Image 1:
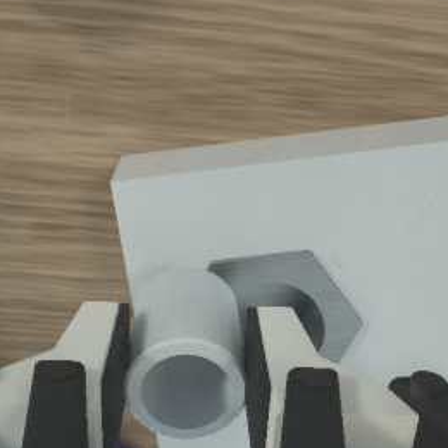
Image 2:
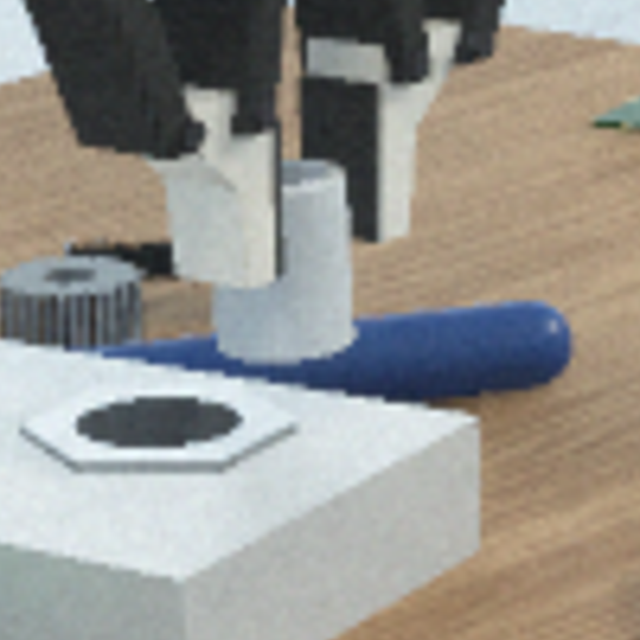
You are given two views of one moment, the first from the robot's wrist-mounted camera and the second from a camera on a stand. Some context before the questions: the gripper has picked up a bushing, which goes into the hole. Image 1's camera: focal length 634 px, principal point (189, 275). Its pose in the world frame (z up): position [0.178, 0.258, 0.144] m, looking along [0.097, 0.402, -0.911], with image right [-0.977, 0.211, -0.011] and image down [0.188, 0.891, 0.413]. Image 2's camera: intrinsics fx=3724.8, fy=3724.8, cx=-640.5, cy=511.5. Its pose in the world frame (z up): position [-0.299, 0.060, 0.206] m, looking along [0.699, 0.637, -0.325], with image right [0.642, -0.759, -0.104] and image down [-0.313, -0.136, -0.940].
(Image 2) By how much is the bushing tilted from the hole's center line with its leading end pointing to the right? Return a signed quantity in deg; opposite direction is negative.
2
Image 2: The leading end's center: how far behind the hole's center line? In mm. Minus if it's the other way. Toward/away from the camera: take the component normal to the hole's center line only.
6.6
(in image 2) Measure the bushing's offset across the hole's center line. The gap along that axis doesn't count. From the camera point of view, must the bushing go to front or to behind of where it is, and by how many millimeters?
To front, 6.6 mm
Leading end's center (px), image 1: (186, 312)
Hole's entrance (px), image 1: (267, 333)
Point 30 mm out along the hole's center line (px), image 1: (285, 419)
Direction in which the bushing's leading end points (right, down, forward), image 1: [0.00, -0.44, 0.90]
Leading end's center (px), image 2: (285, 342)
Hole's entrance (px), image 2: (157, 422)
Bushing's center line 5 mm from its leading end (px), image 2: (283, 310)
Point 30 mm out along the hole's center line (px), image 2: (150, 230)
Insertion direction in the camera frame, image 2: [0.10, 0.94, 0.32]
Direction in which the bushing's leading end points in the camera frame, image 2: [0.13, 0.94, 0.30]
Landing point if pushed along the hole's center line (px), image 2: (286, 403)
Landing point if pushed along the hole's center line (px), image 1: (187, 291)
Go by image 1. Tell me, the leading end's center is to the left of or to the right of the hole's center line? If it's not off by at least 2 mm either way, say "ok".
Left
